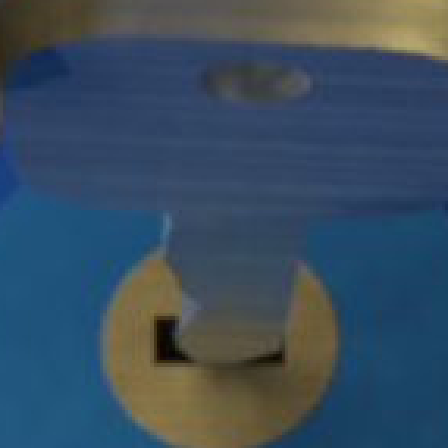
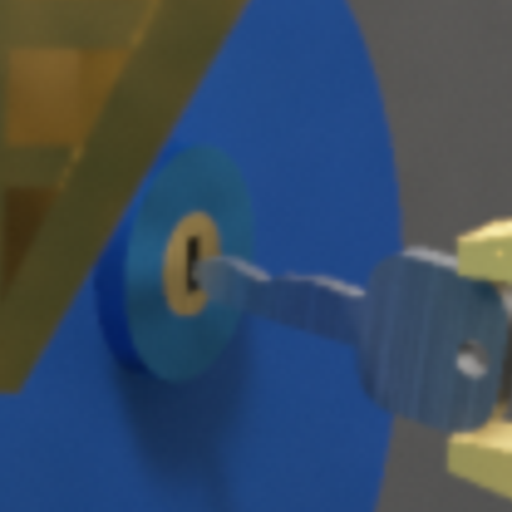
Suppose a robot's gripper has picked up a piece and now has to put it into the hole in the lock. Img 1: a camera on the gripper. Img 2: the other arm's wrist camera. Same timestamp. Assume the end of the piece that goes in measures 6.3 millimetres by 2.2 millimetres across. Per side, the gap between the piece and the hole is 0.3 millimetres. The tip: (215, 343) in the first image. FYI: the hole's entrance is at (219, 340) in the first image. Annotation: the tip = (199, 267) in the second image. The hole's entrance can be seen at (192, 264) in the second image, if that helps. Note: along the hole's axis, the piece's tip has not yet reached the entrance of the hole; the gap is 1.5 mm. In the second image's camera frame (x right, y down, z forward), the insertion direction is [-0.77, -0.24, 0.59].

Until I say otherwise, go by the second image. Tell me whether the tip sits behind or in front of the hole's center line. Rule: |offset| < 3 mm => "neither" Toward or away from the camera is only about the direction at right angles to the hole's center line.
neither
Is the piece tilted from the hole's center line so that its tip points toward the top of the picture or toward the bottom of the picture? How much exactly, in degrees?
up, 8°
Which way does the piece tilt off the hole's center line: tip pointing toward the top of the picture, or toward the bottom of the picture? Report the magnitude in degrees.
up, 8°
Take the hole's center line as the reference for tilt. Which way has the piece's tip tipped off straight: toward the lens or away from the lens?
Away from the lens, by 3°.
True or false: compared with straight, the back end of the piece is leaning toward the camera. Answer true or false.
true
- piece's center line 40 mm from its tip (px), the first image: (255, 33)
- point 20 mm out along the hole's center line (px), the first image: (186, 175)
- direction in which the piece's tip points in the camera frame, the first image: [-0.11, 0.21, 0.97]
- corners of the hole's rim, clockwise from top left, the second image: (185, 239), (198, 234), (198, 290), (186, 295)
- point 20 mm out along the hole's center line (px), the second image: (337, 284)
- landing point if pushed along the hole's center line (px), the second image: (188, 265)
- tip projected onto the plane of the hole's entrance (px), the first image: (218, 353)
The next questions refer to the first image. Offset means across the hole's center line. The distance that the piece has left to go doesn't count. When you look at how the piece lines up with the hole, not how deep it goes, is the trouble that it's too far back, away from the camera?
No
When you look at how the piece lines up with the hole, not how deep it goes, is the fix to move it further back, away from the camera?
Yes
